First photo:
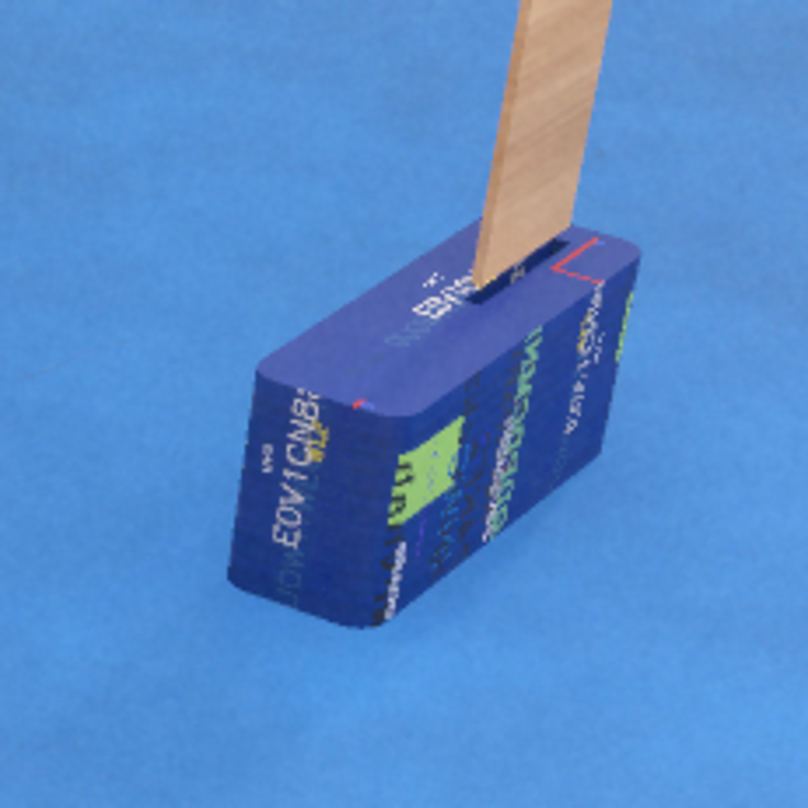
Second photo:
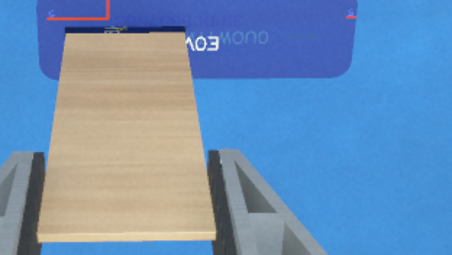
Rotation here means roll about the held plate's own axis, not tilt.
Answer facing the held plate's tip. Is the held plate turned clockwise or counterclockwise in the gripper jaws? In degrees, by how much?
0 deg

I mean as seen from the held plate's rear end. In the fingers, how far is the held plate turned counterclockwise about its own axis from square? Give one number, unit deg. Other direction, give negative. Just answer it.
0
